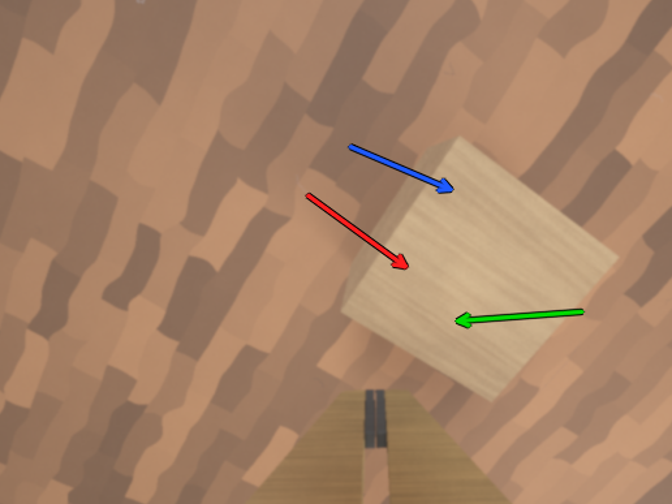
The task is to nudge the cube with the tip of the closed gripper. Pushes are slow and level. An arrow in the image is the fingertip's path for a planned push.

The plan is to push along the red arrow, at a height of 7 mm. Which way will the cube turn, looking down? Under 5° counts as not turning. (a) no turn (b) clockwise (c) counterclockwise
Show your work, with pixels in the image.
The push goes from (308, 195) to (405, 266).
In the image, it goes mostly right.
The center of mass is at (456, 261). Projected to the push's height, it's at (445, 249).
The push's line passes below the center of mass.
Pushing right, below the center of mass, turns it counterclockwise.
Answer: c
